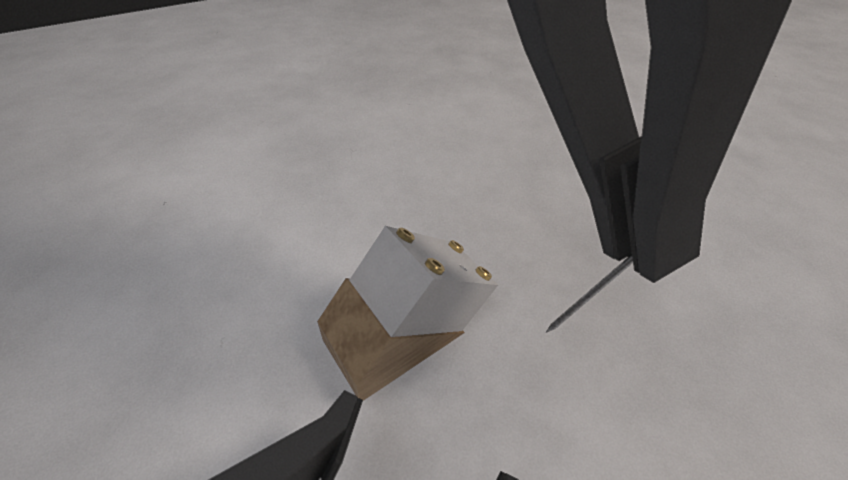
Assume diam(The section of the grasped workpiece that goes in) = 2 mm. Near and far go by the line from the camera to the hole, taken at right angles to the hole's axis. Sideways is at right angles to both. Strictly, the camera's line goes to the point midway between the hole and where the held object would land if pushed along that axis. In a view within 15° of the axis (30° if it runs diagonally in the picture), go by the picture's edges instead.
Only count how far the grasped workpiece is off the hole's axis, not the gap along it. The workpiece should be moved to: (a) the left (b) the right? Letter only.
a

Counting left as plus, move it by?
34 mm

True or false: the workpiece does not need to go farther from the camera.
False

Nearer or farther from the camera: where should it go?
farther

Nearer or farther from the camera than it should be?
nearer

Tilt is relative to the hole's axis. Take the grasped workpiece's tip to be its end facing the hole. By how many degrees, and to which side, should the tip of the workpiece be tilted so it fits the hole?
7° to the right

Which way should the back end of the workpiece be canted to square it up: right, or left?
It should be canted left.

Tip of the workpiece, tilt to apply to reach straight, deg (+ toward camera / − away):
6°
